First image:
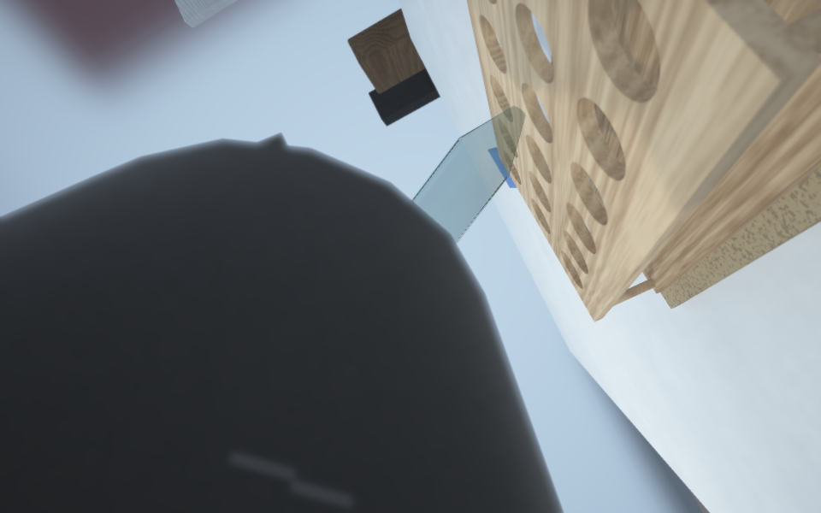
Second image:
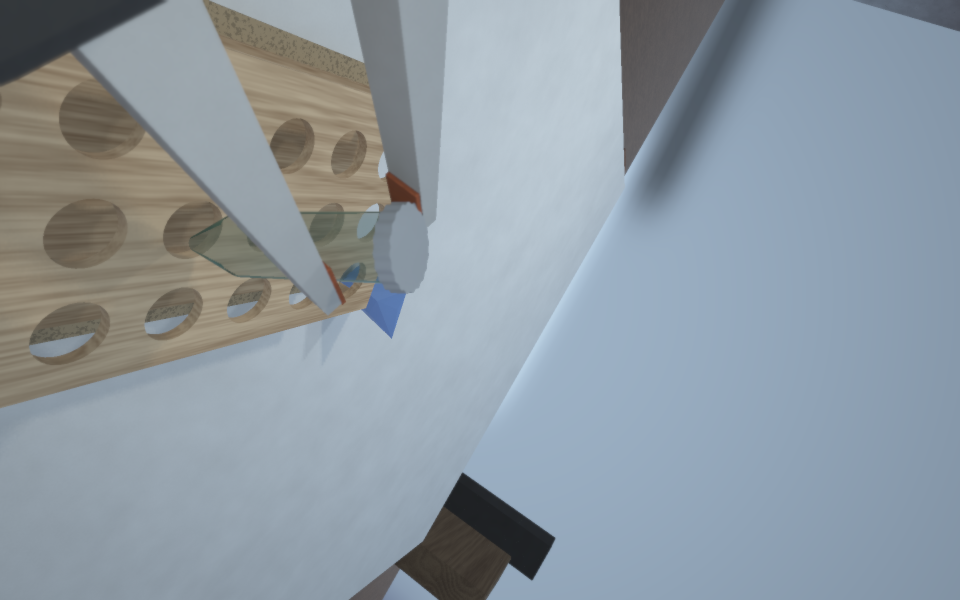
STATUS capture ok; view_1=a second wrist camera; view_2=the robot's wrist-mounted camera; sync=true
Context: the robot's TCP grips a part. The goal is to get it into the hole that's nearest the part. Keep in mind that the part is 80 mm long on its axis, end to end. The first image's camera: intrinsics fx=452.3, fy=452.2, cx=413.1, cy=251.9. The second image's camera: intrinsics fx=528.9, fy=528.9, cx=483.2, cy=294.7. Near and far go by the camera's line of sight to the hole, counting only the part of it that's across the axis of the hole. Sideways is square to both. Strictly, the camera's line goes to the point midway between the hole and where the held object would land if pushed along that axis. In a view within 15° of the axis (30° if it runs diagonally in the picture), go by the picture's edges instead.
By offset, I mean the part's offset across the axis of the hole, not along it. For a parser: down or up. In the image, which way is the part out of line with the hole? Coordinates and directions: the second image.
down
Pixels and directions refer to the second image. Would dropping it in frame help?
No
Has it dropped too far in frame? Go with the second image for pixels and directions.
Yes
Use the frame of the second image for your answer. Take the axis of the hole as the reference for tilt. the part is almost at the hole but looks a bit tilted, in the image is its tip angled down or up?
its tip is angled down.
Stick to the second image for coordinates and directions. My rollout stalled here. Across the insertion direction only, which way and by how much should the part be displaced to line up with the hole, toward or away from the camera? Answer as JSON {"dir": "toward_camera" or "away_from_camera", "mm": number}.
{"dir": "away_from_camera", "mm": 1.2}
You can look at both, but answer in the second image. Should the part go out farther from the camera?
Yes
